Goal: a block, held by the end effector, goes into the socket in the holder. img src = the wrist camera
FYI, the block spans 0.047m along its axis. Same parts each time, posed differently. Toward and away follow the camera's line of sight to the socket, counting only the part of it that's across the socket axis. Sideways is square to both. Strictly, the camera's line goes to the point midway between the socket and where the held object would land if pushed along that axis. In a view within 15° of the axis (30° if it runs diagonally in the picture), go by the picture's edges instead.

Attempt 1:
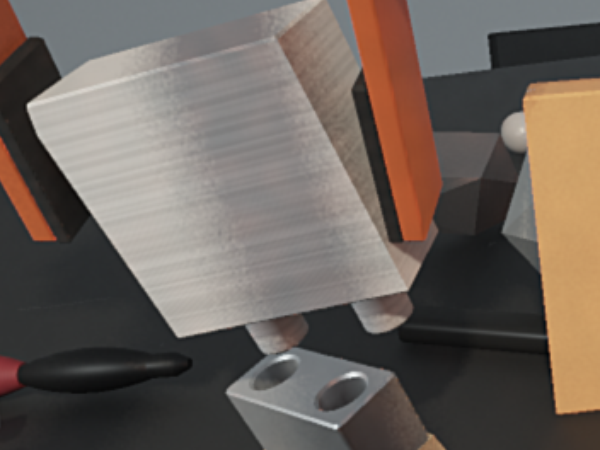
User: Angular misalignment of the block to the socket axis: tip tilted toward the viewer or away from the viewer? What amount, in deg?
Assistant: Toward, 1°
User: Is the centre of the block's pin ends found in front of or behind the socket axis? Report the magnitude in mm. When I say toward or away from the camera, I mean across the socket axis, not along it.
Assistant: In front, 9.2 mm
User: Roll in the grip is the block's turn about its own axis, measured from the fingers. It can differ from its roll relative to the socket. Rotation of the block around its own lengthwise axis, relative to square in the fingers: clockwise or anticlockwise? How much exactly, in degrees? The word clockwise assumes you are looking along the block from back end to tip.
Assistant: Clockwise, 4°
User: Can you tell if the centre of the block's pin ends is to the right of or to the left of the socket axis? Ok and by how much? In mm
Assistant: Right, 7.9 mm
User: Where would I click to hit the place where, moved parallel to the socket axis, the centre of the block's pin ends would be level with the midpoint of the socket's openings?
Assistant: [366, 380]

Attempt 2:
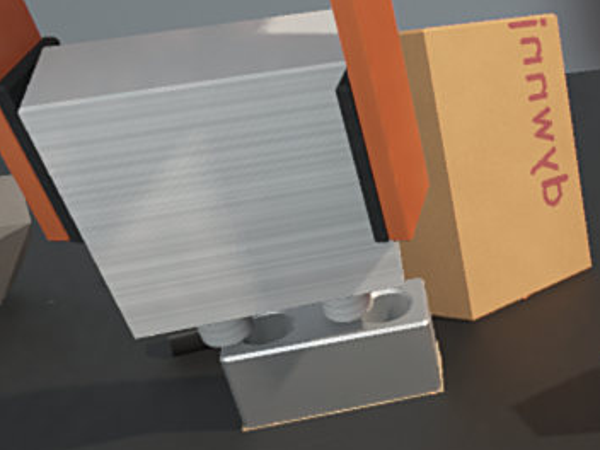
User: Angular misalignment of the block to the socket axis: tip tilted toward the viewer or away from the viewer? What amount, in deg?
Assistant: Away, 6°
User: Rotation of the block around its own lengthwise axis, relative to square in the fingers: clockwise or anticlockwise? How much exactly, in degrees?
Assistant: Anticlockwise, 17°
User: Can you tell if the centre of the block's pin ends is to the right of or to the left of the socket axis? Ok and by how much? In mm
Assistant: Left, 5.3 mm
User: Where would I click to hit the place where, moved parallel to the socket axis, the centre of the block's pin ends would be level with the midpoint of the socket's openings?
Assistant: [291, 322]

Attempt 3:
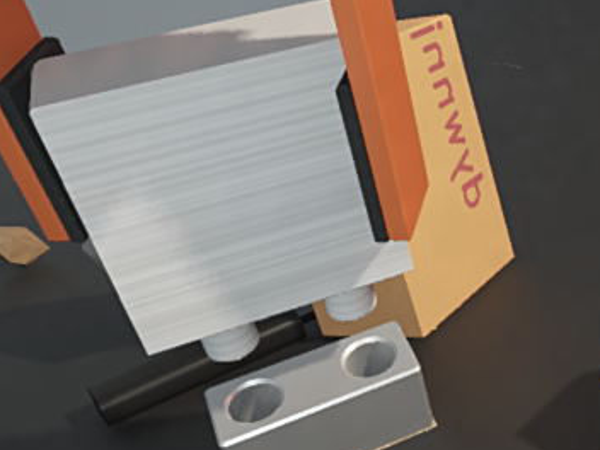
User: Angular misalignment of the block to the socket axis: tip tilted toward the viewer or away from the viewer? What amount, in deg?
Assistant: Toward, 5°
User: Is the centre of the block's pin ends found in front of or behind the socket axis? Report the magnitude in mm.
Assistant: Behind, 4.1 mm
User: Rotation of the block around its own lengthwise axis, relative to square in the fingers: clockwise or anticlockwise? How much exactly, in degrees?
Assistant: Anticlockwise, 28°
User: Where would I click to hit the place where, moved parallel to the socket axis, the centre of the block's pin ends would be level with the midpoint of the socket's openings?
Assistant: [307, 361]

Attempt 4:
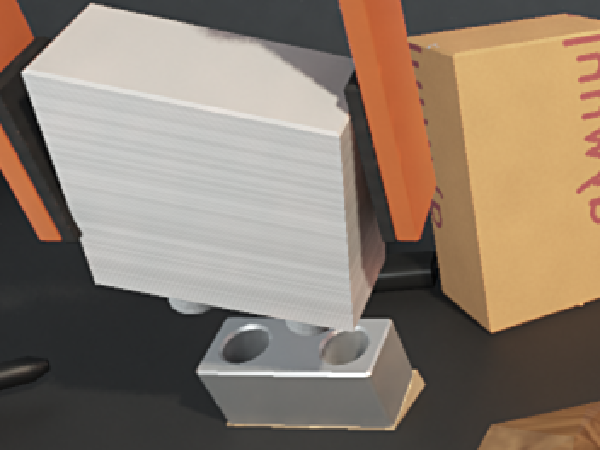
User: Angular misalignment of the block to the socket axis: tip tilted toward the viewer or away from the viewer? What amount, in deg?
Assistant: Away, 12°
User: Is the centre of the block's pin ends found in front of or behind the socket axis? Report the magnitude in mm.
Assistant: In front, 3.3 mm
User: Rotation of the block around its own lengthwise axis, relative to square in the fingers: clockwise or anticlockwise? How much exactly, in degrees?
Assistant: Clockwise, 5°
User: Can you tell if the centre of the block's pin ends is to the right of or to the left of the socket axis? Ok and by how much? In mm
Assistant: Left, 2.8 mm
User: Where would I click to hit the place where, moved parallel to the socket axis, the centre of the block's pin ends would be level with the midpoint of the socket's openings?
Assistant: [285, 363]

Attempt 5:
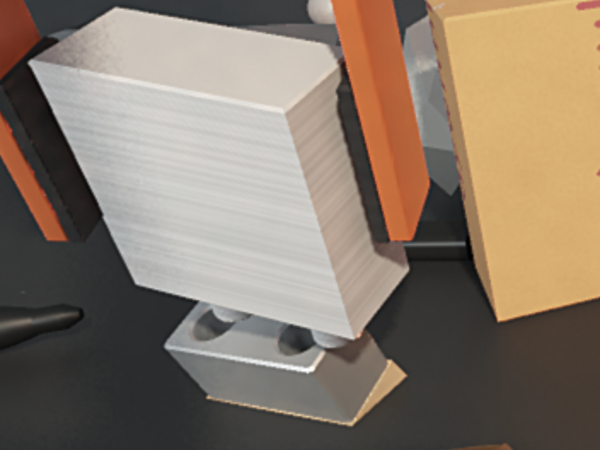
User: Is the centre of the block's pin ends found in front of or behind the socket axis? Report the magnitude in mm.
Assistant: In front, 7.4 mm
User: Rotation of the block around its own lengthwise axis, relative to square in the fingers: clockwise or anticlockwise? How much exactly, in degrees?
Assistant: Clockwise, 18°
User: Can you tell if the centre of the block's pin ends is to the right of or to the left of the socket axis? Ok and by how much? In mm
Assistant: Right, 4.5 mm
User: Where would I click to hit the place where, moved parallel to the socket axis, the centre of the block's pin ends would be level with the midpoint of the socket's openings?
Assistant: [299, 332]

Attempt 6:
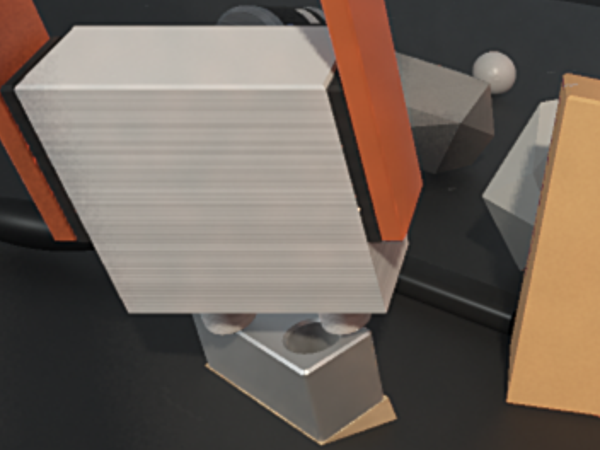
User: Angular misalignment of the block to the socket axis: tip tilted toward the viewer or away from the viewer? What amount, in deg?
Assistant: Away, 6°
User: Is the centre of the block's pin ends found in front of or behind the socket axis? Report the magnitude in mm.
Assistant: In front, 4.4 mm
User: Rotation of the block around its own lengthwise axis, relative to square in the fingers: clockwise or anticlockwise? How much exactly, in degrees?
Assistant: 0°
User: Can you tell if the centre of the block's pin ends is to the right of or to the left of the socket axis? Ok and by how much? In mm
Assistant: Right, 1.6 mm
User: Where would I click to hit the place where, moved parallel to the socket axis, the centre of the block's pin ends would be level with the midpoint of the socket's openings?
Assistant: [291, 326]

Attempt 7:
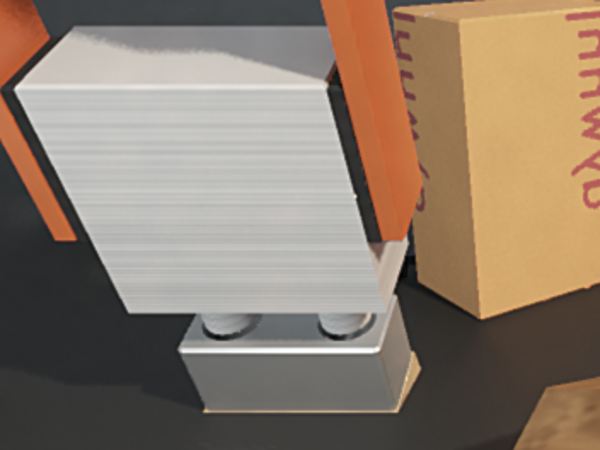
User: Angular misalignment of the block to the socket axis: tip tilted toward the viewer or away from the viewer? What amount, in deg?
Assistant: 0°
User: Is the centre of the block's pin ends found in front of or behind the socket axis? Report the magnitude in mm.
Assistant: 0.0 mm
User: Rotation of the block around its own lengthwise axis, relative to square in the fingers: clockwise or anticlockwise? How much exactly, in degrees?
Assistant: 0°
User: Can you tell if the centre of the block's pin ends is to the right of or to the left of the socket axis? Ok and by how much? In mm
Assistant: 0.0 mm
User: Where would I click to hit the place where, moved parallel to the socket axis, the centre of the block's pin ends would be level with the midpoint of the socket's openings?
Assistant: [289, 320]

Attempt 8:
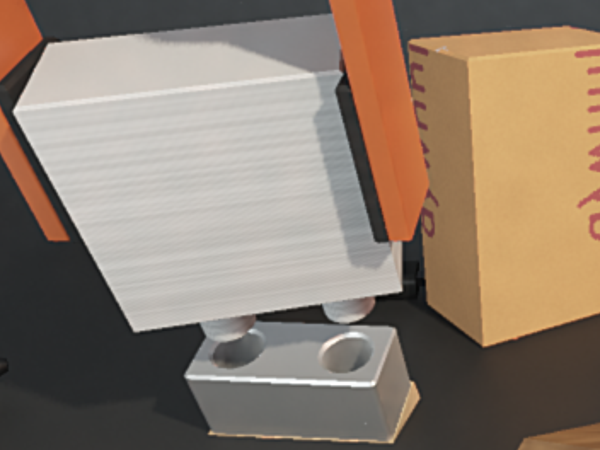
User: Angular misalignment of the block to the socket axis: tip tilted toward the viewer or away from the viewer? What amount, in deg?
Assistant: Away, 1°
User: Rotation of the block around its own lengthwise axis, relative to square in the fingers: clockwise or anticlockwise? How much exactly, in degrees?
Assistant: Anticlockwise, 12°
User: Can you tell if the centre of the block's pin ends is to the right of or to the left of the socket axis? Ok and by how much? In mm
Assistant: Right, 1.7 mm
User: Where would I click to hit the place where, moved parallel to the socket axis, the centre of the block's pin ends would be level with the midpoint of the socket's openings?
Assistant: [303, 349]
